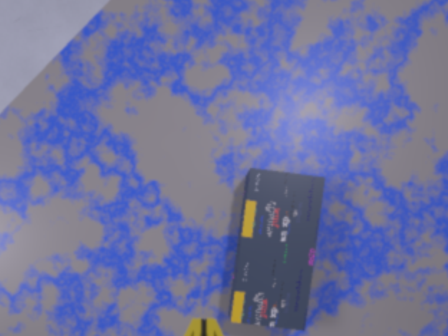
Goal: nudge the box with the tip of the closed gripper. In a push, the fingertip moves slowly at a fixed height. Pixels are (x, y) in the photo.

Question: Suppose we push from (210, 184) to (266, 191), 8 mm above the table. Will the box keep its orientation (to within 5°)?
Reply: No.
